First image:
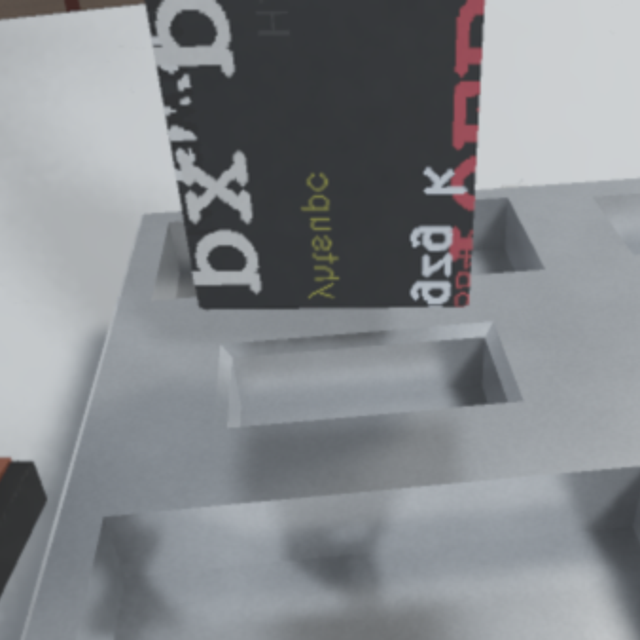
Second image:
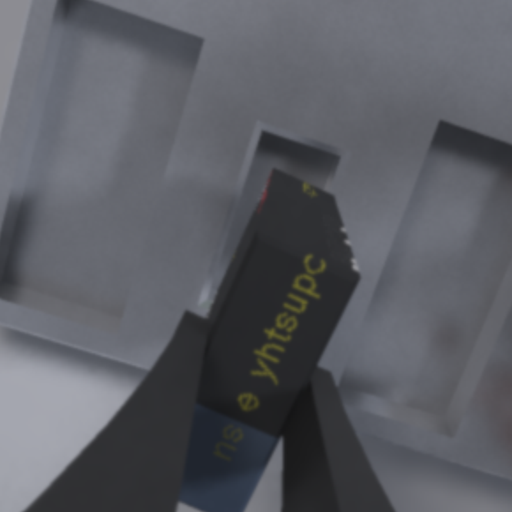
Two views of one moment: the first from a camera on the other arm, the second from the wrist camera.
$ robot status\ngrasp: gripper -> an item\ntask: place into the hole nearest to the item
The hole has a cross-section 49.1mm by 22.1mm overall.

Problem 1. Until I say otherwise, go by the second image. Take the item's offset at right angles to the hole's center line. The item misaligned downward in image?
Yes

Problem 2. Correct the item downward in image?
No

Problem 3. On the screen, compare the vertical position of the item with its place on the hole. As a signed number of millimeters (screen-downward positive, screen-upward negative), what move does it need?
-3.4 mm

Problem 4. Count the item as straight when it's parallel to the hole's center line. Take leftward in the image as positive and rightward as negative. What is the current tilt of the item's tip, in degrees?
-2°

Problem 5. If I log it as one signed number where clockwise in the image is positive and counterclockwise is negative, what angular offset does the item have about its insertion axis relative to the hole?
6°

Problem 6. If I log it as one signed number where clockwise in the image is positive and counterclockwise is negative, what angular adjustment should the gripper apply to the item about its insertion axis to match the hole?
-6°

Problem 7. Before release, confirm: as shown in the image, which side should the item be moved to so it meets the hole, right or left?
Right

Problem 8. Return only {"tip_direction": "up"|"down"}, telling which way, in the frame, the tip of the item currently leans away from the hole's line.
{"tip_direction": "down"}
